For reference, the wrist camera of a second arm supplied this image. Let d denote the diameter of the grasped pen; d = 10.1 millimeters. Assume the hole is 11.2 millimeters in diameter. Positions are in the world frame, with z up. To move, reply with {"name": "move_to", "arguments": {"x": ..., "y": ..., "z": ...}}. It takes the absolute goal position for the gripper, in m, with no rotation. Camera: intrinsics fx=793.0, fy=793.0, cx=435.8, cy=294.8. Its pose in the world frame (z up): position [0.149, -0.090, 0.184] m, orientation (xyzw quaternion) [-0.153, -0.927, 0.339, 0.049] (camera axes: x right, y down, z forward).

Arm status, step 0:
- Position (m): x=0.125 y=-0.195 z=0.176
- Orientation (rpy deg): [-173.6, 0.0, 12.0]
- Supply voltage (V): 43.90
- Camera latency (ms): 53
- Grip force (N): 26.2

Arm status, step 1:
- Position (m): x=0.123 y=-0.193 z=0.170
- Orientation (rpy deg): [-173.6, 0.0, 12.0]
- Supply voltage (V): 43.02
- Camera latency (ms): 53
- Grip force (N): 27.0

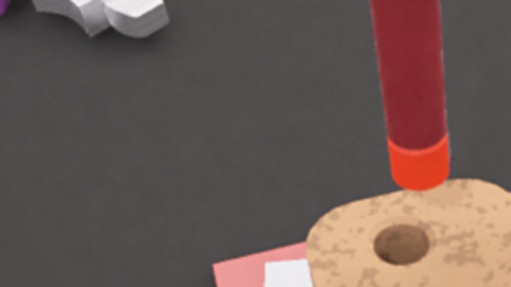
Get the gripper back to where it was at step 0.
{"name": "move_to", "arguments": {"x": 0.125, "y": -0.195, "z": 0.176}}
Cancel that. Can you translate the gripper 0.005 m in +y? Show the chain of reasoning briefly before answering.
Now at x=0.123 y=-0.193 z=0.170
Move by x=0.000 y=0.005 z=0.000
x: 0.123 + 0.000 = 0.123
y: -0.193 + 0.005 = -0.188
z: 0.170 + 0.000 = 0.170
Answer: {"name": "move_to", "arguments": {"x": 0.123, "y": -0.188, "z": 0.170}}
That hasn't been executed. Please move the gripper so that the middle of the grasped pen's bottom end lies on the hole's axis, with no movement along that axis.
{"name": "move_to", "arguments": {"x": 0.127, "y": -0.195, "z": 0.170}}
